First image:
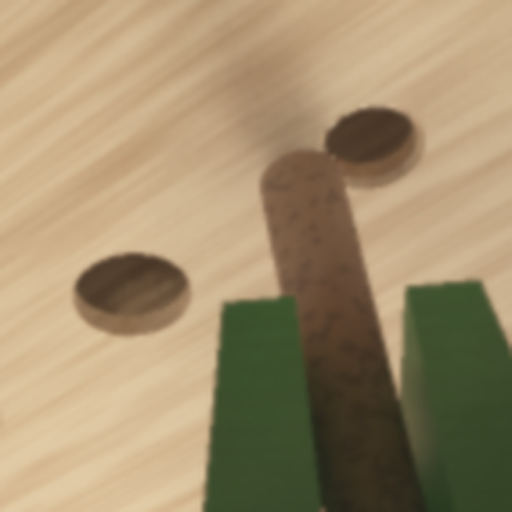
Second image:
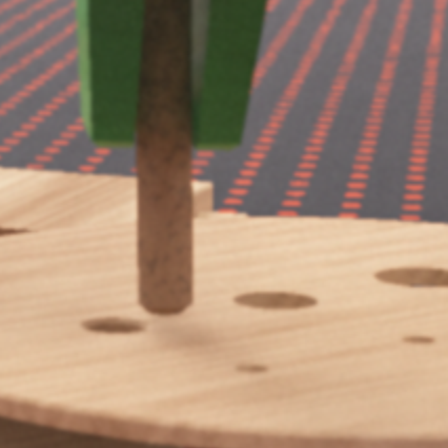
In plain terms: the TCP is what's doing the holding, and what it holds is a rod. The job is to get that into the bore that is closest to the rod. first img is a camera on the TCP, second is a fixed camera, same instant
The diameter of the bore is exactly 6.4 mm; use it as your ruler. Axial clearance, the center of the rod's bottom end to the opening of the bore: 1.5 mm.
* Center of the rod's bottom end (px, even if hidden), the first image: (299, 173)
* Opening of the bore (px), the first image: (371, 148)
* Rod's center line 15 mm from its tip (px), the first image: (334, 332)
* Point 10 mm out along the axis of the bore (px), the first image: (392, 252)
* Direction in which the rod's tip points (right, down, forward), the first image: [-0.08, -0.76, 0.64]
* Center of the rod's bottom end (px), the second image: (165, 311)
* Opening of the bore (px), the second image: (115, 325)
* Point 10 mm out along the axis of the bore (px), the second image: (117, 229)
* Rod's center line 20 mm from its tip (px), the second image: (164, 117)
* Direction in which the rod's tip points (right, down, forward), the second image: [0.06, 0.96, 0.27]
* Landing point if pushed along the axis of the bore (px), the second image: (165, 325)
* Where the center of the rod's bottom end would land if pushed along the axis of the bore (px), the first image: (296, 158)
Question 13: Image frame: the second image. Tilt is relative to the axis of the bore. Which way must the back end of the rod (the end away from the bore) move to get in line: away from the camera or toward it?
Away from the camera
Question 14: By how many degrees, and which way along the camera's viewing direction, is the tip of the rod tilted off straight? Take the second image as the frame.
2° away from the camera
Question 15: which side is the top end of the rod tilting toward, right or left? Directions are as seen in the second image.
left
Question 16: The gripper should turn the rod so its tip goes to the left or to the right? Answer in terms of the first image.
So the tip goes to the right.
